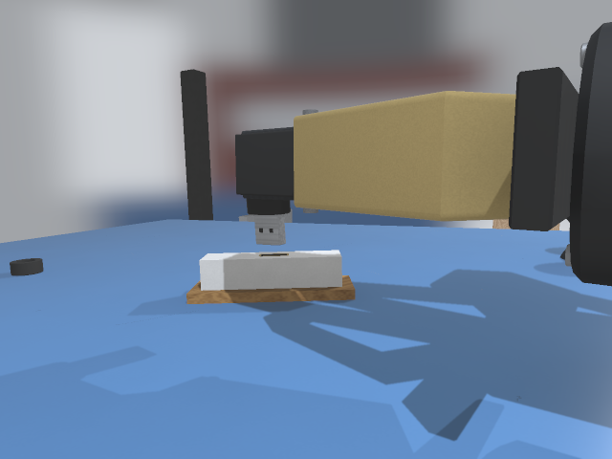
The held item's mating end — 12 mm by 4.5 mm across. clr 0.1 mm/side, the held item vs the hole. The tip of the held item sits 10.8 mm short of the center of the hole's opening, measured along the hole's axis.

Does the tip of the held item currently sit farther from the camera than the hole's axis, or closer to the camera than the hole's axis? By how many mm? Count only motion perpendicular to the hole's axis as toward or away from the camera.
Hard to tell from this view: probably between 38.0 mm closer and 27.0 mm closer. I'd look again from closer, or from another side.
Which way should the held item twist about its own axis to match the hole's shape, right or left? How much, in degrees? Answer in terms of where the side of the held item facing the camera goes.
Right, 37 degrees
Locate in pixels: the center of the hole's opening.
[273, 254]
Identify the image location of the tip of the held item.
[270, 244]
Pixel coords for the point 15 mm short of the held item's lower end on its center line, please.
[268, 206]
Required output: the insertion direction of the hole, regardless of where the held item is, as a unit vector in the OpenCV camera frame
[0.03, 0.99, 0.12]
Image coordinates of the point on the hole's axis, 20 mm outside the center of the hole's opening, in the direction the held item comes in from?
[272, 213]
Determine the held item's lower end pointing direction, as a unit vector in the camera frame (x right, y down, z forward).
[0.06, 0.99, 0.12]
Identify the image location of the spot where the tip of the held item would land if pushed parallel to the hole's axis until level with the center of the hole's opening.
[271, 270]
